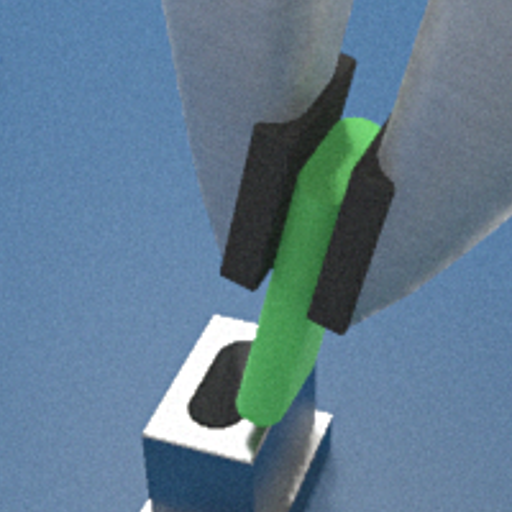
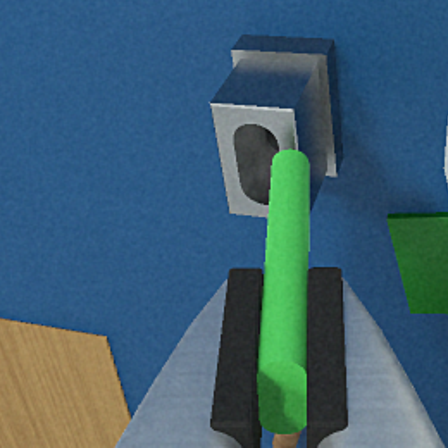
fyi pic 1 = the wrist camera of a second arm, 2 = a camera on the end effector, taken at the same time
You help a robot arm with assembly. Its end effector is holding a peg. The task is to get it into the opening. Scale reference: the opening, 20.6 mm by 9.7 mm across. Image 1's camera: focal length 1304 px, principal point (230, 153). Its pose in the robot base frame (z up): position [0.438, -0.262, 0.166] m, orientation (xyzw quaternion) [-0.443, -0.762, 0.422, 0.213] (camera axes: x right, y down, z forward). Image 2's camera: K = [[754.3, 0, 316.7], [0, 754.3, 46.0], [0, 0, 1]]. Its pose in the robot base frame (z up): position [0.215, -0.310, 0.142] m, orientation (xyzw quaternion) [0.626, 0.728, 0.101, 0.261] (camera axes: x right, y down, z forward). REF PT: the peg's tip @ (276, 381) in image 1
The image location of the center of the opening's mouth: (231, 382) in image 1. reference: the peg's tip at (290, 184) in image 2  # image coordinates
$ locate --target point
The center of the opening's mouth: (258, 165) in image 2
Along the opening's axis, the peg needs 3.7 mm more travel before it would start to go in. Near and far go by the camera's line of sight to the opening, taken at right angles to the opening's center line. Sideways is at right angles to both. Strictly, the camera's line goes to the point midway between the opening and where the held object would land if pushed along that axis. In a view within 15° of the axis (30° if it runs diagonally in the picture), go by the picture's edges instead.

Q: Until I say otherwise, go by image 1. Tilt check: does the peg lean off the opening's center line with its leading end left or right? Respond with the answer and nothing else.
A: left

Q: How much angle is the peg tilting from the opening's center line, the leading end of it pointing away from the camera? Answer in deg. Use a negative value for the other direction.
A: 10

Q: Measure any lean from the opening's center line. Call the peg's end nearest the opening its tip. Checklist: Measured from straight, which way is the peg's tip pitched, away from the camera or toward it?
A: The tip is pitched 10° away from the camera.

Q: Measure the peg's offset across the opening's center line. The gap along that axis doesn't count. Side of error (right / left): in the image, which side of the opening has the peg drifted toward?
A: Right

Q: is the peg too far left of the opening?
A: no

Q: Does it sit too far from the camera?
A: No.

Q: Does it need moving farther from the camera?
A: Yes.

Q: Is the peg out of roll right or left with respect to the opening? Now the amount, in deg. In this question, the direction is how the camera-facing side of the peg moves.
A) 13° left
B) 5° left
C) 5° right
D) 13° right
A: B
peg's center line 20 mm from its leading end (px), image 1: (303, 293)
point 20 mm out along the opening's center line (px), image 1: (224, 281)
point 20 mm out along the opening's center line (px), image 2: (224, 231)
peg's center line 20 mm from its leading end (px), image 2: (288, 262)
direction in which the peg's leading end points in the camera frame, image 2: [0.00, -0.53, 0.85]
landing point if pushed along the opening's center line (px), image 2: (296, 173)
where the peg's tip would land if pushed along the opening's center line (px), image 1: (277, 399)
